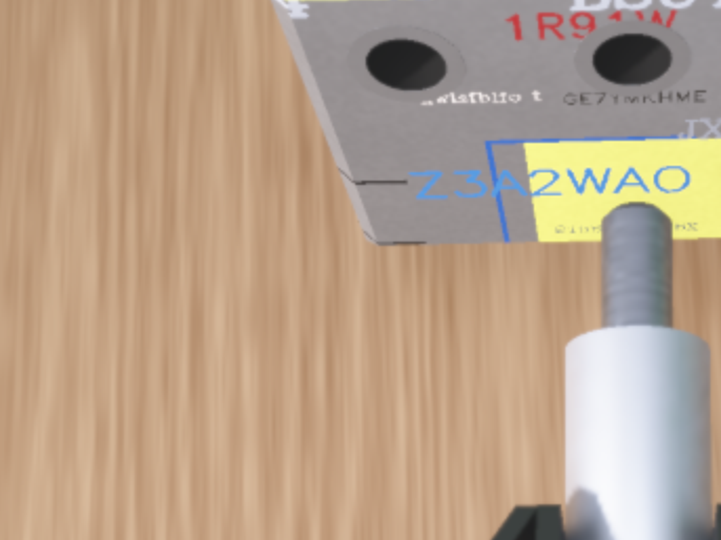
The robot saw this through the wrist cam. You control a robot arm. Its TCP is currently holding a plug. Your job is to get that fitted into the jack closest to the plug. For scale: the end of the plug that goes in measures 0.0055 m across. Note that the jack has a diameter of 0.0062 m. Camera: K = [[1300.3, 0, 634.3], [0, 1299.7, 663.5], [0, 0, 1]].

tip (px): [636, 212]
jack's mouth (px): [632, 59]
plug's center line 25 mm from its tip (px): [638, 532]
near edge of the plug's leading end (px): [636, 201]
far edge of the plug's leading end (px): [636, 223]
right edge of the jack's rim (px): [672, 58]
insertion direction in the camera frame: [-0.02, -0.98, 0.20]
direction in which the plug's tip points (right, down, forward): [-0.01, -1.00, 0.10]
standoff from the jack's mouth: 12 mm
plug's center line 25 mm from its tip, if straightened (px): [644, 523]
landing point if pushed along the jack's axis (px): [632, 70]
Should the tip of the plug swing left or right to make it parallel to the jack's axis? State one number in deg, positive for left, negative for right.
+1.0
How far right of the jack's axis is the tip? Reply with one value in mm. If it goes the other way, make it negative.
0
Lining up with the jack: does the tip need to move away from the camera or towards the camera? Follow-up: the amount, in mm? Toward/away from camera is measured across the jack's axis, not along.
towards, 1 mm
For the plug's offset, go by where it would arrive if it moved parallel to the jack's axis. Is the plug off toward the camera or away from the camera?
away from the camera
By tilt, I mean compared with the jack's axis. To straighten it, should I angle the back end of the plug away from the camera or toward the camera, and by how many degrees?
Toward the camera, 6.2 degrees
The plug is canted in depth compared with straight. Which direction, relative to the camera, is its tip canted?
Toward the camera
